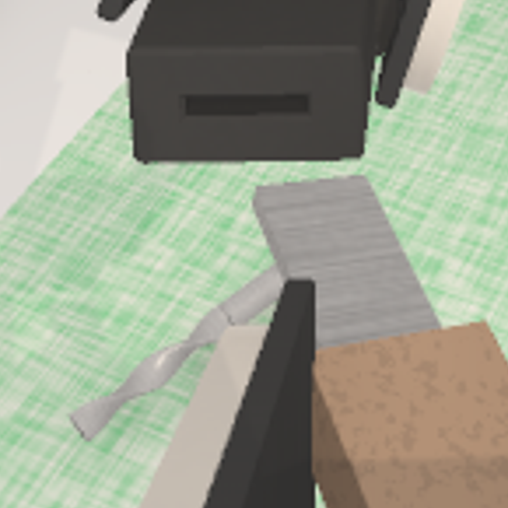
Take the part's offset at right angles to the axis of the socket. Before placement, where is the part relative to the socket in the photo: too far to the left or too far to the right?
It's too far to the right.
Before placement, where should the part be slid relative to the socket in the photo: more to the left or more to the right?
It should be slid more to the left.
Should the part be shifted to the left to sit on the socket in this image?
Yes
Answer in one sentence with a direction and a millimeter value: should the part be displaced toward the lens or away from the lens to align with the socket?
It should be displaced 3.4 mm toward the lens.
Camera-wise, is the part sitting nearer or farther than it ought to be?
farther
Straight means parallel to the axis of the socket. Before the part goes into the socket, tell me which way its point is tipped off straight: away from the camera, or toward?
Toward
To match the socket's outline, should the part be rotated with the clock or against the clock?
against
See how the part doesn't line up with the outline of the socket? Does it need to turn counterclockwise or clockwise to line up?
counterclockwise
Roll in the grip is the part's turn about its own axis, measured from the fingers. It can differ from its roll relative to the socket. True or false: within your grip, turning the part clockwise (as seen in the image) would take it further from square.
True
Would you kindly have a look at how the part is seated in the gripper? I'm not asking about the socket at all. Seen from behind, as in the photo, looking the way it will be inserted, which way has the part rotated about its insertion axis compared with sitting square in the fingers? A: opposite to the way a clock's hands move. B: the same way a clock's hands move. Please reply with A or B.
B
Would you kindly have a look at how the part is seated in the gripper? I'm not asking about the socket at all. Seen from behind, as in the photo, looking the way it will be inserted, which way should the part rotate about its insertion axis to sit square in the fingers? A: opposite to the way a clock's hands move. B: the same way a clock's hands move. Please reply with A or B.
A
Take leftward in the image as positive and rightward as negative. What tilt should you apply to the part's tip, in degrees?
-26°
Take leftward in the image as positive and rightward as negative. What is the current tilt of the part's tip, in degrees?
26°
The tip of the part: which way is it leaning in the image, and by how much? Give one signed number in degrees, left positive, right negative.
26°
